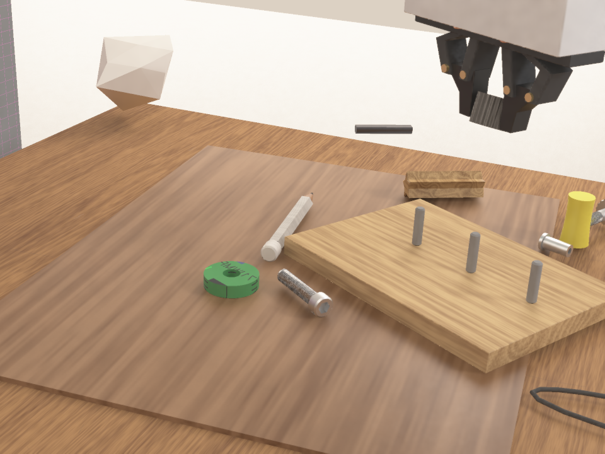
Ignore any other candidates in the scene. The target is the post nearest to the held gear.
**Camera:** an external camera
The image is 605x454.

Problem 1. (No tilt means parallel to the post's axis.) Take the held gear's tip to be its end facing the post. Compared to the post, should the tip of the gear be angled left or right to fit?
Right.

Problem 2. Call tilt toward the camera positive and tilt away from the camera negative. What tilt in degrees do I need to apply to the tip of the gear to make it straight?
-15°

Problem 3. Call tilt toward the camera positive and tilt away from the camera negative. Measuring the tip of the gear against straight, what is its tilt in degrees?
+15°
